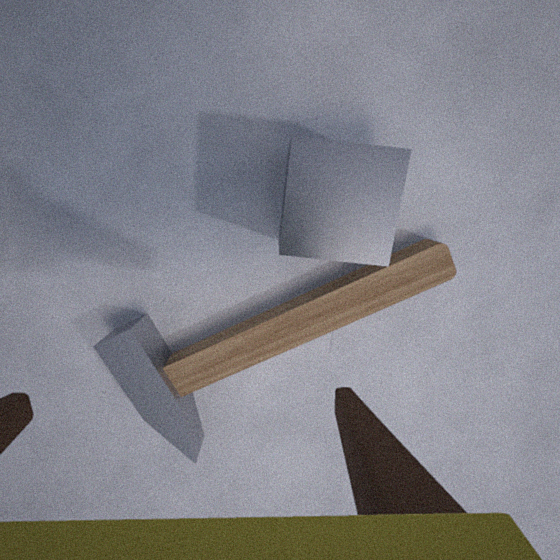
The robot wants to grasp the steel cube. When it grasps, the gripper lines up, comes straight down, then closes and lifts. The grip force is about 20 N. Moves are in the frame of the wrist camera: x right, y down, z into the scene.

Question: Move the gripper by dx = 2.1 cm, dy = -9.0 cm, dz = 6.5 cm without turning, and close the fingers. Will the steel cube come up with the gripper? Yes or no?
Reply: No

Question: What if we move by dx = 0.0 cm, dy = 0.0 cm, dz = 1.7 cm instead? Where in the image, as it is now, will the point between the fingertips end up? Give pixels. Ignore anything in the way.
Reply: [196, 386]

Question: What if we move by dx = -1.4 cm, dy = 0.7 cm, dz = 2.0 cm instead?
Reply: [163, 400]

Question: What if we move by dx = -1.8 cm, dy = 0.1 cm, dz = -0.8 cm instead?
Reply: [119, 416]

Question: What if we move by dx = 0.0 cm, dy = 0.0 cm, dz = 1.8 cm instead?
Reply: [196, 385]
